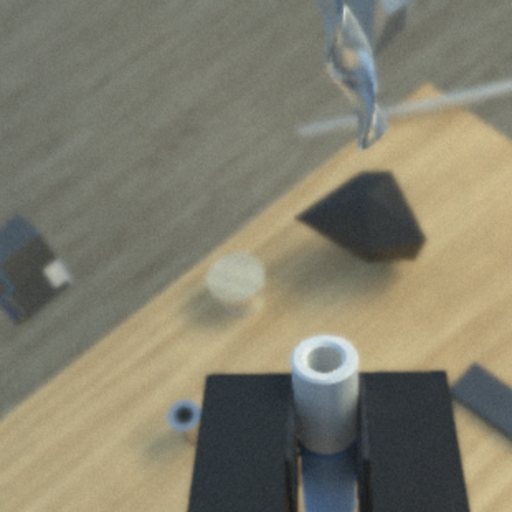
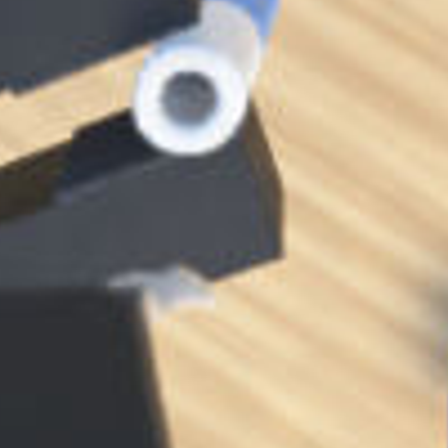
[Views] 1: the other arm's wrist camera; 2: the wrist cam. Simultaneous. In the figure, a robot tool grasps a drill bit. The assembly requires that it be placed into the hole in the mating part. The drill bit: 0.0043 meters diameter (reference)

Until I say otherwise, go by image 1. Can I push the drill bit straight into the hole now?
No. Tilt the drill bit's rear end 15 degrees right and 16 degrees away from the camera, pivoting on its leading end. Shift the drill bit 6 mm left and 2 mm toward the camera. Then guide it straight in.
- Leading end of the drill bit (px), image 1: [372, 134]
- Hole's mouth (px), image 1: [324, 356]
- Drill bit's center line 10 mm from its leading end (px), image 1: [345, 50]
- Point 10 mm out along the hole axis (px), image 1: [322, 296]
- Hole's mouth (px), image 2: [187, 100]
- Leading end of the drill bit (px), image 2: [190, 287]
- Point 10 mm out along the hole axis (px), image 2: [170, 138]
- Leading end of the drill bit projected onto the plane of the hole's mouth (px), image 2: [234, 157]
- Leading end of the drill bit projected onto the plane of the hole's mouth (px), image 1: [367, 345]
